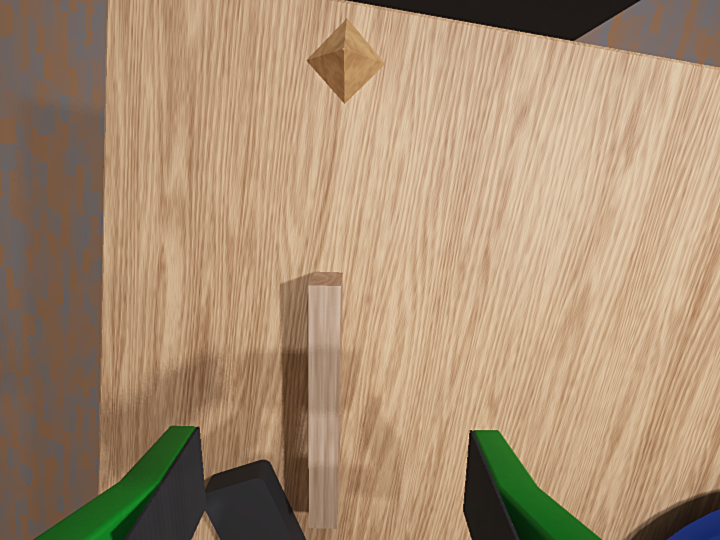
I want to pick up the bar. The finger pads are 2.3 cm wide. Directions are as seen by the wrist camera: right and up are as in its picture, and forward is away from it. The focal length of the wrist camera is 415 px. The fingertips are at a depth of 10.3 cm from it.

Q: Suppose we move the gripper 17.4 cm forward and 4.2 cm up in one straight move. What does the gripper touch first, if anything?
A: The table
